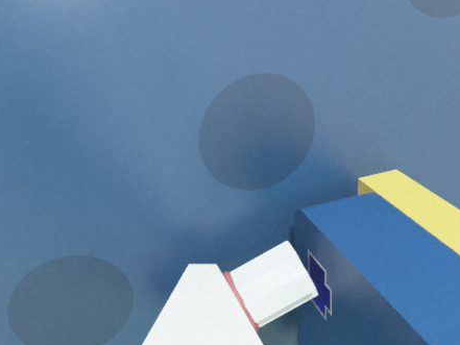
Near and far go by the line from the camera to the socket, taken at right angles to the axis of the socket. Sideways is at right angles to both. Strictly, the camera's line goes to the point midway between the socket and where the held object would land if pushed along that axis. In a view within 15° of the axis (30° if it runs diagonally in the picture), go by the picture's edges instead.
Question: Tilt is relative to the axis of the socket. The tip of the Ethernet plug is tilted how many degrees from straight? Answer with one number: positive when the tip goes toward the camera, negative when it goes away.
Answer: +18°

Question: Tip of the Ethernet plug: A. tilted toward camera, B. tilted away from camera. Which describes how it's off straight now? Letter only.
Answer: A

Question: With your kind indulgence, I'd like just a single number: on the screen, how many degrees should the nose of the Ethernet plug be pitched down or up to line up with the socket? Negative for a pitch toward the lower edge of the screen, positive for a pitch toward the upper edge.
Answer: -13°

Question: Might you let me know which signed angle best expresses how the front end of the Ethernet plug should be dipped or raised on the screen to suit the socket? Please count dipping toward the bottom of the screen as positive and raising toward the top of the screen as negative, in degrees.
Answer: +13°

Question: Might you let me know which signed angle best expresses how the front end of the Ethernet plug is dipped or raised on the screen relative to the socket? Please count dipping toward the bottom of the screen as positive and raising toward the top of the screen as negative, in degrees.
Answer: -13°

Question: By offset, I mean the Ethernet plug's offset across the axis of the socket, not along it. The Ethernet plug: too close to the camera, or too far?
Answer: Too close

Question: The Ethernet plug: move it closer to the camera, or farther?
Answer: Farther

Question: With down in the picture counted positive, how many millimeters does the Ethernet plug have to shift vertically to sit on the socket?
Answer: 4.4 mm

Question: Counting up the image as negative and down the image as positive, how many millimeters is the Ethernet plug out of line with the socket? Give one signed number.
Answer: -4.4 mm

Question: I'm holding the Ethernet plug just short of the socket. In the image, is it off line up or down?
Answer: up
